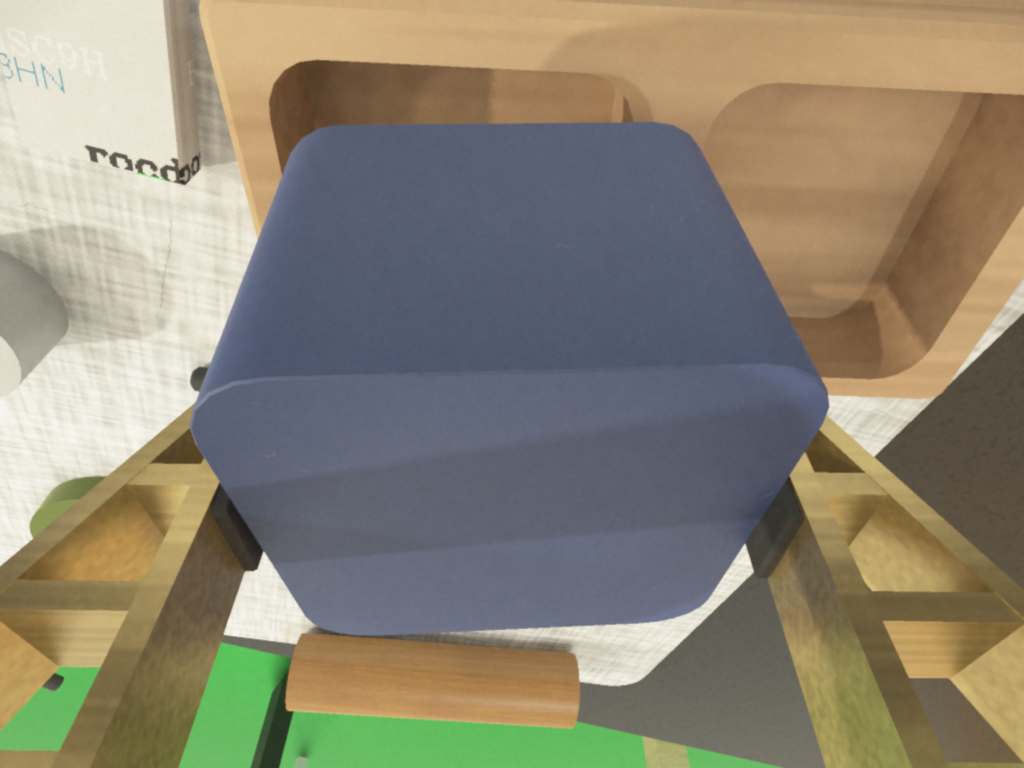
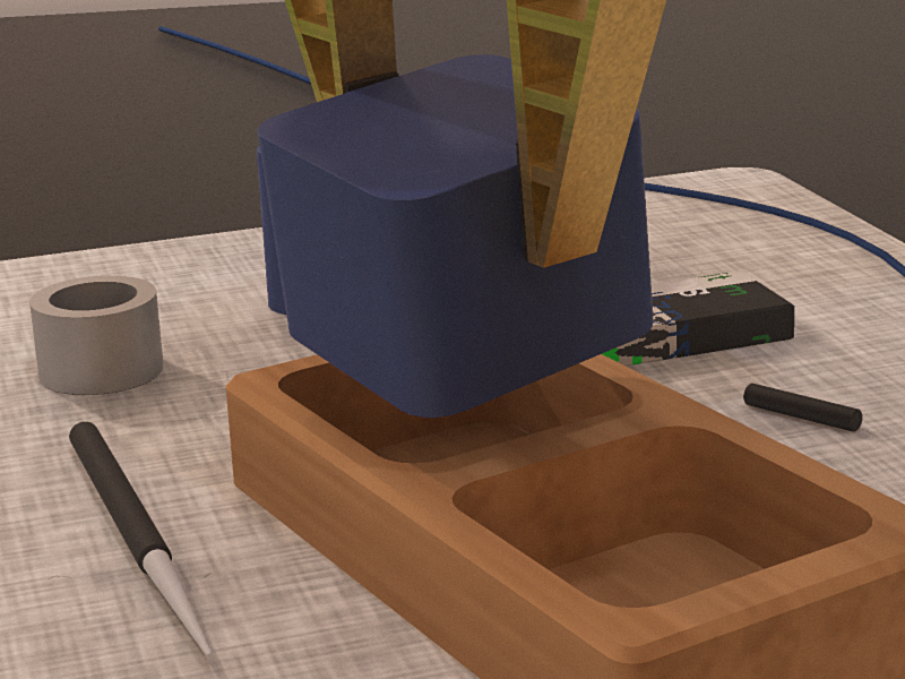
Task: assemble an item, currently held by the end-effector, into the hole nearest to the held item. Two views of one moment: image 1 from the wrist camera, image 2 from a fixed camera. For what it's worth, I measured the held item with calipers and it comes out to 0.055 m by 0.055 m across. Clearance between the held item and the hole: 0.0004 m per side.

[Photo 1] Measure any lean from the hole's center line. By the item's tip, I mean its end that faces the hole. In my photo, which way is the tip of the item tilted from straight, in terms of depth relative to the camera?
Toward the camera

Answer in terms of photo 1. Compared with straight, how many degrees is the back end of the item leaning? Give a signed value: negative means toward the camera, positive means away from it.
+6°

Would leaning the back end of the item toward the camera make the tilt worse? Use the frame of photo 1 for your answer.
No

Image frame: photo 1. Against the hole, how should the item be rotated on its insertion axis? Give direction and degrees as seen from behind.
Clockwise 2°

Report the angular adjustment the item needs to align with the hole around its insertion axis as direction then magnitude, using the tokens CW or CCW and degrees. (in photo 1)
CW 2

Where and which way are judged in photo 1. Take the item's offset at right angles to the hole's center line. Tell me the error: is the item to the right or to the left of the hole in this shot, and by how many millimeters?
To the right, 8.1 millimeters

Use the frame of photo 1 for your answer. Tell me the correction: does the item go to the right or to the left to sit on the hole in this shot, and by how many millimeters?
To the left, 8.1 millimeters

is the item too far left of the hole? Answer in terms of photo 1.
no

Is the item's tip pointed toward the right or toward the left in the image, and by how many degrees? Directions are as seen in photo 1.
Toward the left, 4°

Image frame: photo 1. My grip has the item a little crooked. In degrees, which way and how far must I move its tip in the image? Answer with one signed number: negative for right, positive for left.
-4°
